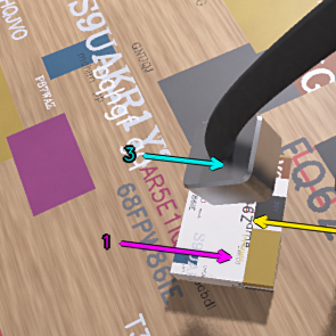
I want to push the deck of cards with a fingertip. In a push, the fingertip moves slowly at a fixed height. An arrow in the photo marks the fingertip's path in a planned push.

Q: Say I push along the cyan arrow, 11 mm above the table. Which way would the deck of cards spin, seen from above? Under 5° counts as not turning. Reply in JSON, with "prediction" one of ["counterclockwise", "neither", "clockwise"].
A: {"prediction": "clockwise"}
